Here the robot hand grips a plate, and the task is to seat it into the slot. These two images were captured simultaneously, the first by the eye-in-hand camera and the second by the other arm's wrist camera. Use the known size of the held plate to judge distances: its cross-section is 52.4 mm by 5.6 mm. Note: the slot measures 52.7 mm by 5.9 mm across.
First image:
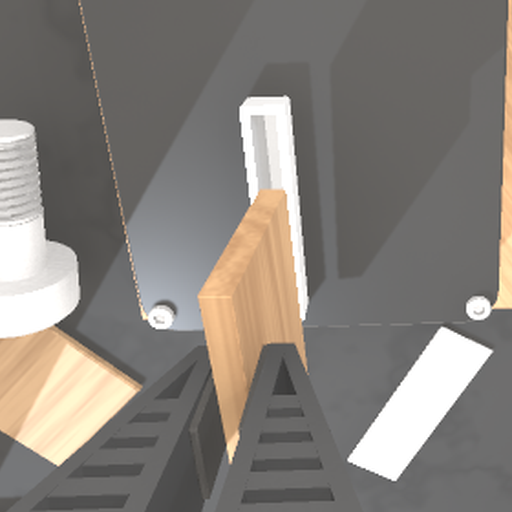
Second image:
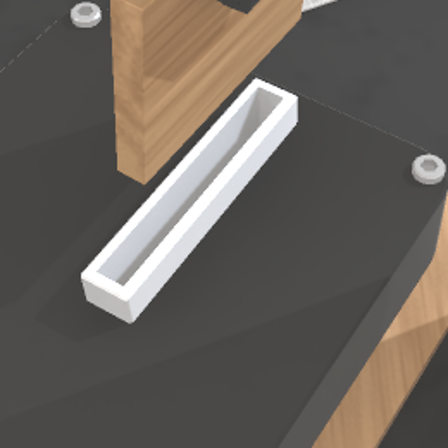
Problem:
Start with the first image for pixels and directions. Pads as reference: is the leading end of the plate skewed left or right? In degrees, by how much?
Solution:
right, 5°
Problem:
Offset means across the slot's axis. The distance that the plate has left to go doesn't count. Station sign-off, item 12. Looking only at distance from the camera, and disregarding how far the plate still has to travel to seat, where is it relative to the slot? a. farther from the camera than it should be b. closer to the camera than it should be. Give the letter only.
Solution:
a
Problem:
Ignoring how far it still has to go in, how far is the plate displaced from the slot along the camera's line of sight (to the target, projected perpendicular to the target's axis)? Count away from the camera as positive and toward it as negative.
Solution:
+10.6 mm
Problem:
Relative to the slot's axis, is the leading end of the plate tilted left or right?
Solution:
right
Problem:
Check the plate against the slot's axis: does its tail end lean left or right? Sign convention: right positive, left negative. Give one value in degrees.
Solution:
-3
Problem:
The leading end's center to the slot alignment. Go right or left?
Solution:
left
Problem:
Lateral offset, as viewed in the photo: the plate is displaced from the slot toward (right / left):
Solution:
Right
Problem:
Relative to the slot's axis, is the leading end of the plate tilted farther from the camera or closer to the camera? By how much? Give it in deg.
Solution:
closer, 4°
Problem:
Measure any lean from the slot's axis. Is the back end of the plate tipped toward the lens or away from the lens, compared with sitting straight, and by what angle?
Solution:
Away from the lens, 4°
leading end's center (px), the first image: [286, 290]
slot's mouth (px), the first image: [273, 221]
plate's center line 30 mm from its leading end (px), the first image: [250, 384]
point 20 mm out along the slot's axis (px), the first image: [257, 263]
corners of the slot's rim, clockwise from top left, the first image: [249, 115], [275, 114], [295, 314], [272, 315]
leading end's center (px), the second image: [215, 89]
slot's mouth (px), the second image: [196, 179]
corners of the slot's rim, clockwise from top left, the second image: [258, 86], [284, 98], [123, 286], [95, 271]
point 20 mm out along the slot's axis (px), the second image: [188, 103]
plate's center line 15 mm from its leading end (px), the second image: [219, 28]
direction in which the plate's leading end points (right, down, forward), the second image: [-0.13, 0.59, 0.80]
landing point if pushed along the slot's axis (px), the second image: [218, 129]
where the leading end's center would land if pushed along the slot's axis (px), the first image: [292, 267]
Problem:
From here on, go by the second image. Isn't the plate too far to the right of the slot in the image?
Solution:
Yes
